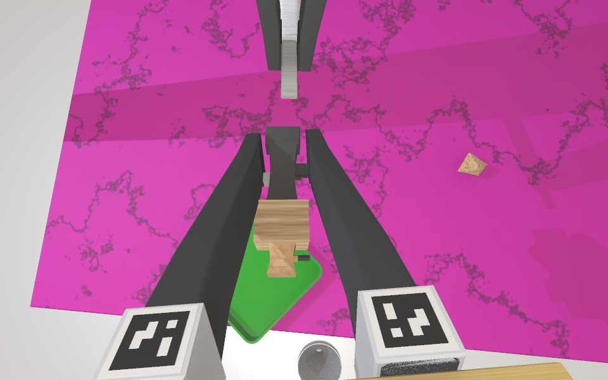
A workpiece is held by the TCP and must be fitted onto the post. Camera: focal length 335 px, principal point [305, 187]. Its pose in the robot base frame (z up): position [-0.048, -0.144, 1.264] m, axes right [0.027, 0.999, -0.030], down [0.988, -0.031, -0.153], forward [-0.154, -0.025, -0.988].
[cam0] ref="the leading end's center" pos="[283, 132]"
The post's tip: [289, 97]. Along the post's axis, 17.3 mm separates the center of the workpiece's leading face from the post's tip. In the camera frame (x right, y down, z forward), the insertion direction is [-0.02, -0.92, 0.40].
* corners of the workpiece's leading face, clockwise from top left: [265, 125], [300, 126], [299, 137], [267, 137]
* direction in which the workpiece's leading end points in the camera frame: [-0.02, -0.92, 0.40]
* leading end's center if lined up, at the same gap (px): [289, 124]
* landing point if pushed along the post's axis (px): [283, 105]
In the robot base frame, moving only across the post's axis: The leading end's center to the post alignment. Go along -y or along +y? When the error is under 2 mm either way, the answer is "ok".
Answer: +y
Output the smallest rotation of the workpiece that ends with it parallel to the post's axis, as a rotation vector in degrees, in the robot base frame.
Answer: [0, 0, 0]
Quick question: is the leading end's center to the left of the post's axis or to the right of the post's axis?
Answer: left
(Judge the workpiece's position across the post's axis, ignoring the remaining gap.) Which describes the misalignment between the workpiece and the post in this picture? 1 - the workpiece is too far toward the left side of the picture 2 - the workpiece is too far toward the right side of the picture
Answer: 1
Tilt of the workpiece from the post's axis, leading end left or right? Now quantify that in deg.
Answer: 0°
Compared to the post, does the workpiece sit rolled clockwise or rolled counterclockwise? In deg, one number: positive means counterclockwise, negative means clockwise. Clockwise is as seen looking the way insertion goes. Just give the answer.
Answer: 2
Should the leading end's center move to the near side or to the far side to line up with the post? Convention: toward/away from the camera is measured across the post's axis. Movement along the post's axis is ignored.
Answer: near side
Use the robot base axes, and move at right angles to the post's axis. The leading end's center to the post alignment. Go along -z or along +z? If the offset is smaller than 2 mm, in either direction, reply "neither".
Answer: +z
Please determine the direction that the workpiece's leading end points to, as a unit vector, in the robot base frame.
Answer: [-0.97, 0.00, -0.25]
